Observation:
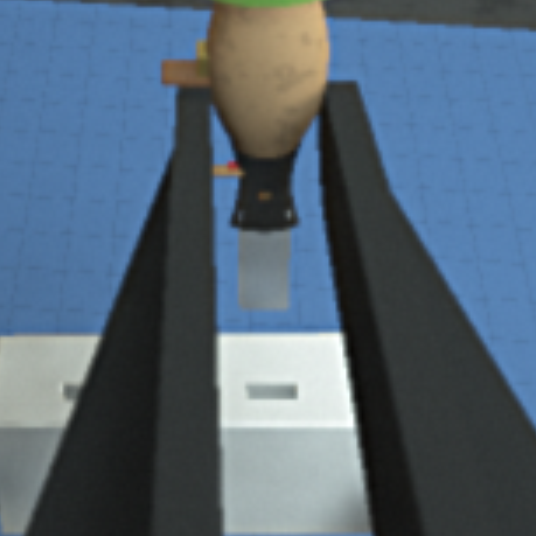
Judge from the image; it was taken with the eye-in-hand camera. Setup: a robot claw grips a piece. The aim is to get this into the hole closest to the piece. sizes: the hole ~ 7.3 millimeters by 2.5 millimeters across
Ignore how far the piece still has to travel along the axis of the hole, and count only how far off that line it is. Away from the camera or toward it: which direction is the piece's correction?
Away from the camera.
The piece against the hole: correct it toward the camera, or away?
away
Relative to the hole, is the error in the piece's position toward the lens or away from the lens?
Toward the lens
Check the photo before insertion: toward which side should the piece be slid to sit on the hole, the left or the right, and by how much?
The right, 1.3 mm
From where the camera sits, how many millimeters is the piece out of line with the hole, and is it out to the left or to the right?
1.3 mm, to the left
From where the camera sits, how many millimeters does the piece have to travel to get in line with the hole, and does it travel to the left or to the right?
1.3 mm, to the right
